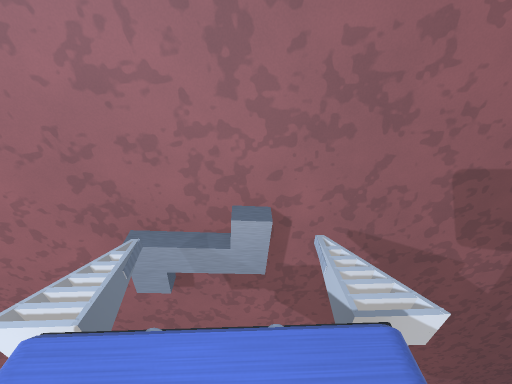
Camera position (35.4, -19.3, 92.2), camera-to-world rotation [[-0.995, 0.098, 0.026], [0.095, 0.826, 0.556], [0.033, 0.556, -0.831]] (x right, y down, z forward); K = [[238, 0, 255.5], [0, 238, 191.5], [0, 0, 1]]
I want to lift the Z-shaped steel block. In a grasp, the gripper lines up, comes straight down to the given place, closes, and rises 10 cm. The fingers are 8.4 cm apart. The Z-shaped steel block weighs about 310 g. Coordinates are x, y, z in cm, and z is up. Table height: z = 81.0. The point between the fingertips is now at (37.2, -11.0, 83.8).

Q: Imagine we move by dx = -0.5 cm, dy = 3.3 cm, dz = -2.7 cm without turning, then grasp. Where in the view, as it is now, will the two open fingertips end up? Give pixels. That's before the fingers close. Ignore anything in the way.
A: (182, 247) and (310, 244)

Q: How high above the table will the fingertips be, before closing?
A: 0.2 cm

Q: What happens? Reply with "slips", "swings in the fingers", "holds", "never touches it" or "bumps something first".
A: bumps something first
